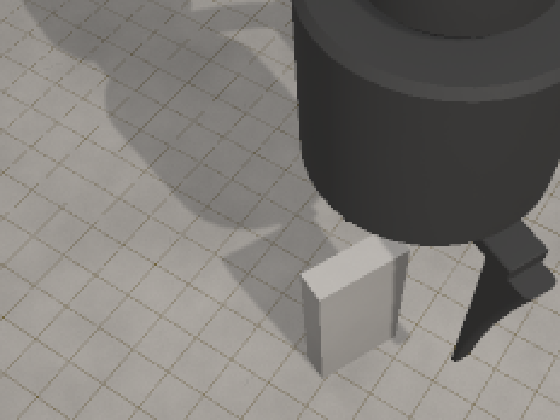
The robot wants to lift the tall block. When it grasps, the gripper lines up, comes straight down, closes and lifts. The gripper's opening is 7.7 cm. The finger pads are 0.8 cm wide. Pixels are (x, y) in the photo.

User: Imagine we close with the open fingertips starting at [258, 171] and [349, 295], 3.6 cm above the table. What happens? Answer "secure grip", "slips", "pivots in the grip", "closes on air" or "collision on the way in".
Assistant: collision on the way in
